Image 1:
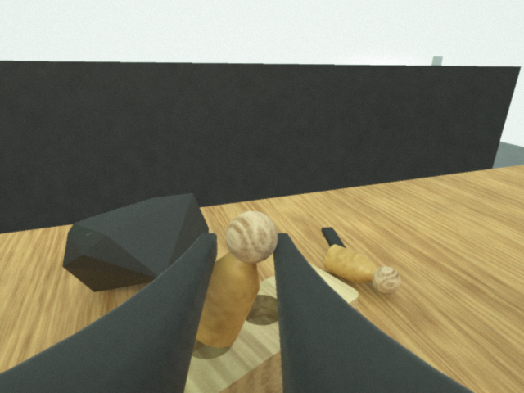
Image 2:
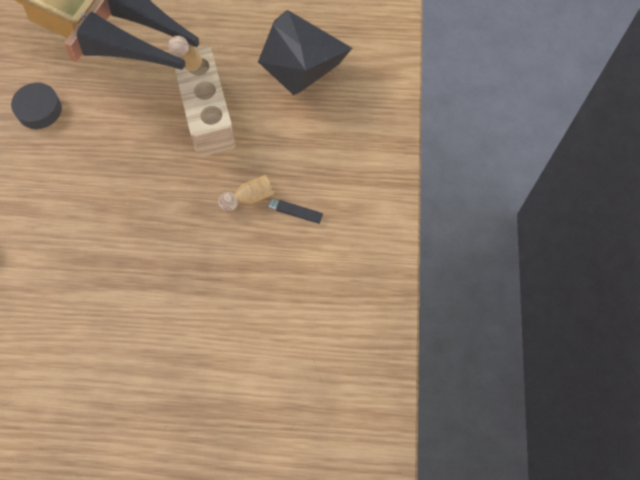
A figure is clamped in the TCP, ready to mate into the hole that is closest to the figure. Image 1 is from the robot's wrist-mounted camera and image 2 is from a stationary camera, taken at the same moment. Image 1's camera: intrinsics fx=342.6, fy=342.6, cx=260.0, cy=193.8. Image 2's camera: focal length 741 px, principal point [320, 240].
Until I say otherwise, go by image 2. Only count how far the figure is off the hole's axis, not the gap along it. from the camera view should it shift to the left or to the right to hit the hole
to the right
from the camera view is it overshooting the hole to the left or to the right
to the left
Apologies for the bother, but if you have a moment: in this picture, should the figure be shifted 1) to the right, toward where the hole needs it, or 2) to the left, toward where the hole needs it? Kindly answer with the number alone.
1
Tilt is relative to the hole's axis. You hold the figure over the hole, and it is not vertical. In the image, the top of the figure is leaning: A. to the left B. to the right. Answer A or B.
A
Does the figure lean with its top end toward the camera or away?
toward
